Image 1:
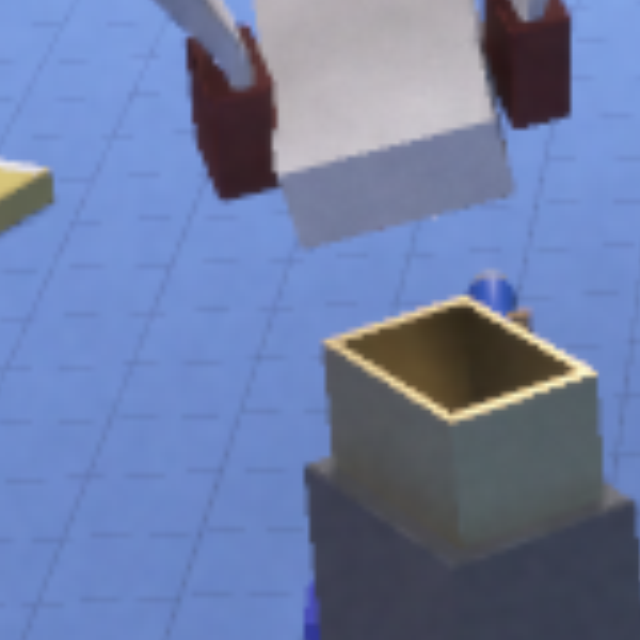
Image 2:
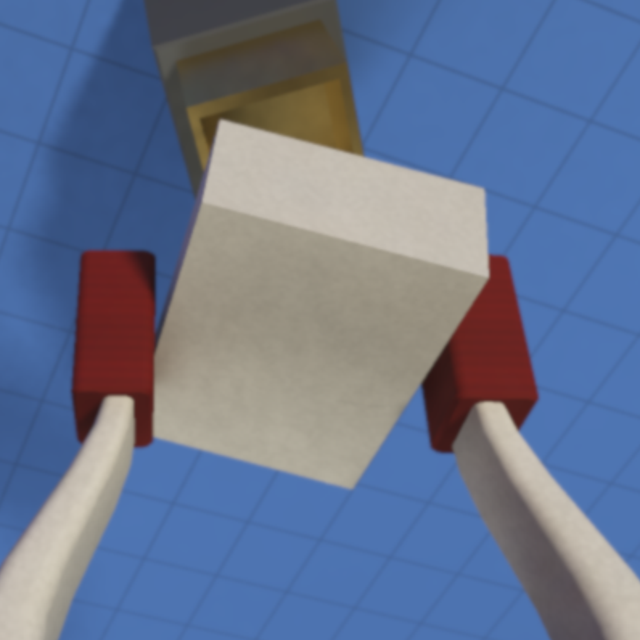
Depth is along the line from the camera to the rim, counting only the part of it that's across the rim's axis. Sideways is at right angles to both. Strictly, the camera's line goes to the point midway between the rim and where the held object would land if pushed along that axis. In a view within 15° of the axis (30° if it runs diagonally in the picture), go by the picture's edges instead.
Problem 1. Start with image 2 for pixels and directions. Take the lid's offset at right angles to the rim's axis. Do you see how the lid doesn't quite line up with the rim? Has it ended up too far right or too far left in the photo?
It's ended up too far left.
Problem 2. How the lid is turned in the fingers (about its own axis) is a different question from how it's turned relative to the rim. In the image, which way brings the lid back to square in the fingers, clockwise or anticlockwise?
anticlockwise
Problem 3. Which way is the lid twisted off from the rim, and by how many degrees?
Clockwise, 27°
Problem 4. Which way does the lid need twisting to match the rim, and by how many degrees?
Counterclockwise, 27°
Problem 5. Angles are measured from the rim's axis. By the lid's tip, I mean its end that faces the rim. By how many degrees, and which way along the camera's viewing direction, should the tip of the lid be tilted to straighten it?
9° away from the camera
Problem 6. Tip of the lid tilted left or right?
Right
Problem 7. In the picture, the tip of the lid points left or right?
right
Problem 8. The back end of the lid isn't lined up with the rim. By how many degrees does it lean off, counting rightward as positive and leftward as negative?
-18°
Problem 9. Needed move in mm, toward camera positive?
-6.9 mm
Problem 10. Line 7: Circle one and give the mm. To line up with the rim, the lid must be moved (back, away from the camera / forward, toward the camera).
Back, away from the camera, 6.9 mm
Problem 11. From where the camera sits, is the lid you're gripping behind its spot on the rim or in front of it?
In front
